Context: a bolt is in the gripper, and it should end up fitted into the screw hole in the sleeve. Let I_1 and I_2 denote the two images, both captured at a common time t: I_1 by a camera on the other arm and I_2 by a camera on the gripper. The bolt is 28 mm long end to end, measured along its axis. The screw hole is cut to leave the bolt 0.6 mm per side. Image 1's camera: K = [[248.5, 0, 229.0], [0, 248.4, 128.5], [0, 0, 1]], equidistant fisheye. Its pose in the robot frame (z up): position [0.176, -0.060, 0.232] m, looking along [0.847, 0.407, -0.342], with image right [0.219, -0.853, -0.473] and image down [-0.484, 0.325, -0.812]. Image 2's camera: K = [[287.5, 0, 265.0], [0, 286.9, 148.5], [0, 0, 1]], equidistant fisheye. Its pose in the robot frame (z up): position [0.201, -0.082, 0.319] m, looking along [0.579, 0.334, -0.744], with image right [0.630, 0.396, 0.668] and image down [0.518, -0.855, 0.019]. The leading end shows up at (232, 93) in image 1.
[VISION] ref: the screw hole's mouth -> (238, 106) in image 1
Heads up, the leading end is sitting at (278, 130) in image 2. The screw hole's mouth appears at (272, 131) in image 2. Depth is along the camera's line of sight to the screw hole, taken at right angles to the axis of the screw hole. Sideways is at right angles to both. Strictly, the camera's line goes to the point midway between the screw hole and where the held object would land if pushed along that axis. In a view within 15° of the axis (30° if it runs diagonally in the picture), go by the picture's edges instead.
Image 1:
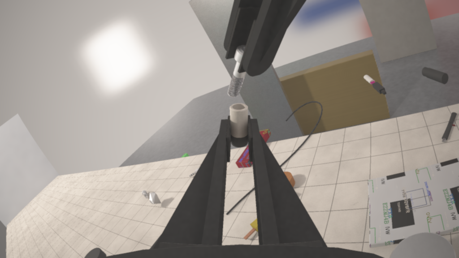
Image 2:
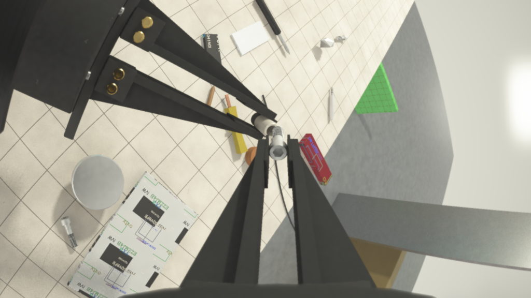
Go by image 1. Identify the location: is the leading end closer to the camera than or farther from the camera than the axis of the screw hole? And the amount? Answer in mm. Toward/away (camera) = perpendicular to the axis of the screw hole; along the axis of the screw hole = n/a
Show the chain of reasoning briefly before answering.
Image 1: leading end at (232, 93), screw hole at (238, 106)
Image 2: leading end at (278, 130), screw hole at (272, 131)
Let g be the gap along the axis, d the offset away from image 1's camera, and s the offset to the right in image 1
s ≈ -3.0 mm
In image 1 it looks 6.8 mm out along the axis: 0.9 g + 0.45 d + 0.01 s = 6.8
In image 2 it looks 2.3 mm out along the axis: 0.53 g + 0.84 d + 0.15 s = 2.3
Solving: g = 8.7 mm, d = -2.2 mm
=> closer, 2.2 mm
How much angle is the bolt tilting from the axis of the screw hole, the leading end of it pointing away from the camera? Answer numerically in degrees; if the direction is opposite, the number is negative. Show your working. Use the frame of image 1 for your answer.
Leading end at (232, 93)
10 mm back along its center line: (237, 79)
If it were straight, that would be at (232, 75)
The difference has a component of 2.3 px closer to the camera
At about 0.67 px/mm, that's 2.3 / 0.67 = 3.4 mm
Its back end leans asin(3.4 / 10) = 20° that way, so its leading end points farther from the camera
=> 20
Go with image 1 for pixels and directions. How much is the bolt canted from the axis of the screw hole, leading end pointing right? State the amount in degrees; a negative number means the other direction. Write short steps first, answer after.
Leading end at (232, 93)
10 mm back along its center line: (237, 79)
If it were straight, that would be at (232, 75)
The difference has a component of 5.1 px right
At about 2.01 px/mm, that's 5.1 / 2.01 = 2.5 mm
Its back end leans asin(2.5 / 10) = 14° that way, so its leading end points left
=> -14
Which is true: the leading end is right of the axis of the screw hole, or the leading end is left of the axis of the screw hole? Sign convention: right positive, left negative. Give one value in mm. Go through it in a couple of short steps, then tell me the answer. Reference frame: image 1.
Leading end at (232, 93), screw hole at (238, 106)
Gap along the axis ≈ 8.8 mm
Pushed straight in, it lands at (233, 108)
Its miss has a component of 5.5 px left
Scale that way ≈ 1.85 px/mm
Offset = 5.5 / 1.85 = 3.0 mm
=> -3.0
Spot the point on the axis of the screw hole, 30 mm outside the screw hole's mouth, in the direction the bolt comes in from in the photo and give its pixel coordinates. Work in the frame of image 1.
(237, 52)
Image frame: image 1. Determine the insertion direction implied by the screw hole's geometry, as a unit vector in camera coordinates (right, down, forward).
[0.03, 0.85, 0.52]
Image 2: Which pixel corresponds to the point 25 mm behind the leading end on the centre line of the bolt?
(278, 149)
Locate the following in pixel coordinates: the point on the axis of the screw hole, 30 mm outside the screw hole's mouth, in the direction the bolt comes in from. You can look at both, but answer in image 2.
(295, 150)
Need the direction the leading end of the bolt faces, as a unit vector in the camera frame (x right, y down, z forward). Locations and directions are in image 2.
[0.04, -0.45, 0.89]
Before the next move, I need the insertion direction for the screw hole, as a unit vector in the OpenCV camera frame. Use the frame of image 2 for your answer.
[-0.39, -0.39, 0.84]
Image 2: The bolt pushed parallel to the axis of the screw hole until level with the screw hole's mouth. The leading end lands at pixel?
(271, 125)
